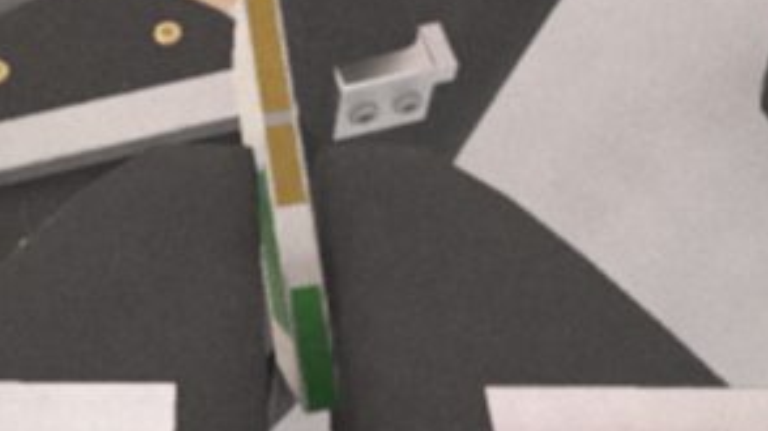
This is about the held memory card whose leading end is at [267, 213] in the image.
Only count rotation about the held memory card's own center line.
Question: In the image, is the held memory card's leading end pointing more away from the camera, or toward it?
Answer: away
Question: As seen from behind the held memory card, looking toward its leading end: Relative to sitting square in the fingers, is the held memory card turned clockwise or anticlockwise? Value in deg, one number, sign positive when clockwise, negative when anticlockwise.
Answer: -9
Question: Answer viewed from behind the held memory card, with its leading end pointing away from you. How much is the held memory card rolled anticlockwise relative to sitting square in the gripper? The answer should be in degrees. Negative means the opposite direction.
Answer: 9
